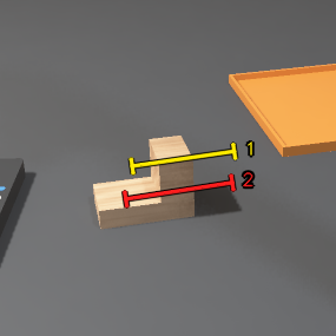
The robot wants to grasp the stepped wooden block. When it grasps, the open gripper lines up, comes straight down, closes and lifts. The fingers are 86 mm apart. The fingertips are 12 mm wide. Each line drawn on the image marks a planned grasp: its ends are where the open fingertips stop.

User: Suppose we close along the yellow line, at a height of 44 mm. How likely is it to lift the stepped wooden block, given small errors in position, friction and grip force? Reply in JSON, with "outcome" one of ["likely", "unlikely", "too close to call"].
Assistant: {"outcome": "likely"}
